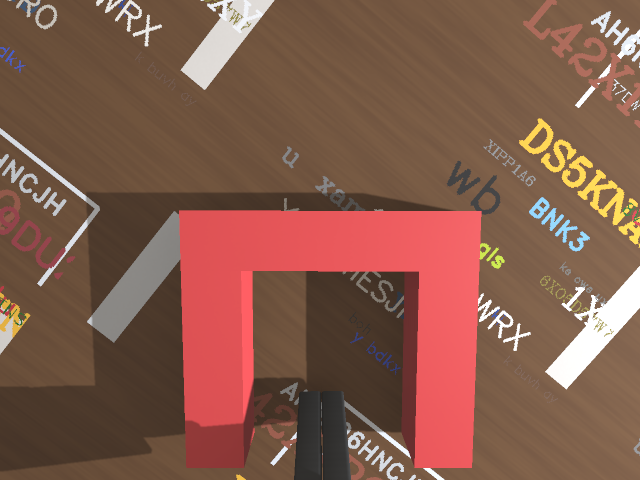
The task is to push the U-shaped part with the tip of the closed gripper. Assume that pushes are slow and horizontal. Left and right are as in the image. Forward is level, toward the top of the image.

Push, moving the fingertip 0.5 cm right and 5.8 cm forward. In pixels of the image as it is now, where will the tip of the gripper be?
(338, 224)

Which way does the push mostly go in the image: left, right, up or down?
up

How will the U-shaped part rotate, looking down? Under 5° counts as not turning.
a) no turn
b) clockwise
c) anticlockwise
a
